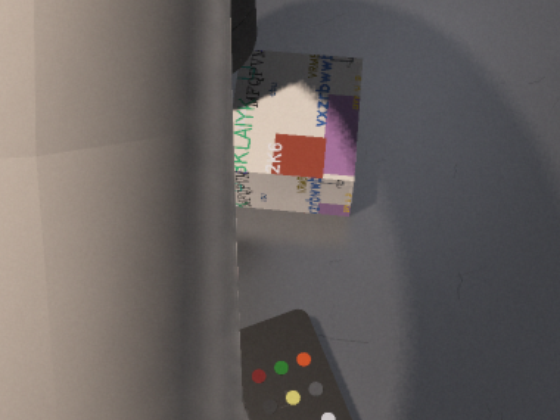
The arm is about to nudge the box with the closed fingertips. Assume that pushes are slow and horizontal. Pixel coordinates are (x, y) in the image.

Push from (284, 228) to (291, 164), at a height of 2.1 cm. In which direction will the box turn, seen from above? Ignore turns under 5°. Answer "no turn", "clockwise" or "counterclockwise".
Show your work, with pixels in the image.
In the image, it goes mostly up.
The center of mass is at (294, 132).
The push's line passes through the center of mass.
Pushing up, through the center of mass, slides it with almost no turn.
Answer: no turn
